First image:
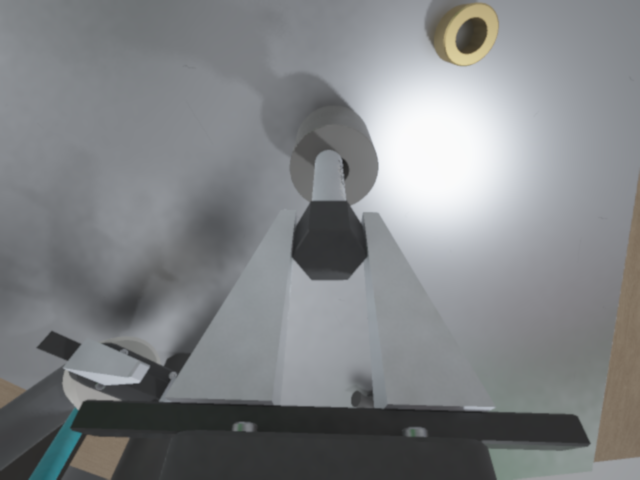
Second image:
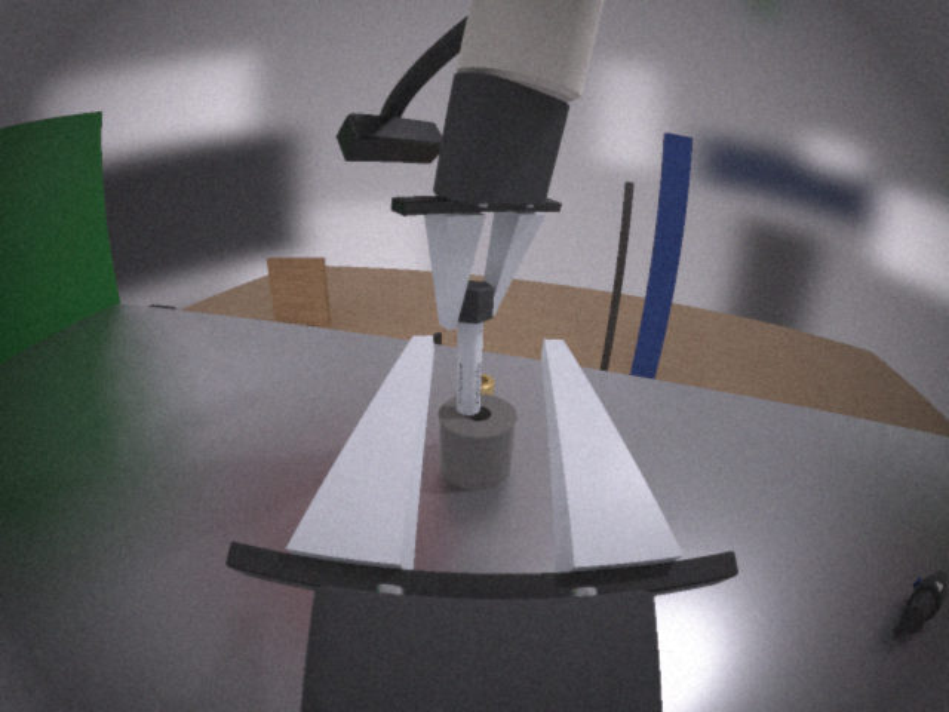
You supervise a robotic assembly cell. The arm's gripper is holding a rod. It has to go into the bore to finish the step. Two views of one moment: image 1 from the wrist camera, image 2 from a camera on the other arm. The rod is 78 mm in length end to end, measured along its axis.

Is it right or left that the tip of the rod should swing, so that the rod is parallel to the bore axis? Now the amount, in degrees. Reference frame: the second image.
0.0°
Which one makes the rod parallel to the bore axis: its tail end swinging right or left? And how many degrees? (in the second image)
0.0°
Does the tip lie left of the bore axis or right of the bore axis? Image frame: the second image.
left
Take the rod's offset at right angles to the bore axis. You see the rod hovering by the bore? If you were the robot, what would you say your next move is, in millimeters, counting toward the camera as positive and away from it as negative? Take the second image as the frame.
+2 mm
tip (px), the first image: (328, 163)
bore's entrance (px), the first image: (333, 170)
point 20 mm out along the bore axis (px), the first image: (334, 187)
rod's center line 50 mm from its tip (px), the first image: (329, 211)
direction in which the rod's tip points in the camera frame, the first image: [0.02, -0.60, 0.80]
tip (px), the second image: (468, 408)
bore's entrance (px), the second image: (477, 413)
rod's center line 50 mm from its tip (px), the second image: (470, 333)
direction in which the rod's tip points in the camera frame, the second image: [-0.03, 0.89, 0.46]
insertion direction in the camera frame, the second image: [-0.03, 0.89, 0.46]
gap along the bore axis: 2 mm
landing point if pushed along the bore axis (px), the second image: (468, 411)
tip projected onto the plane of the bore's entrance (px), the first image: (328, 161)
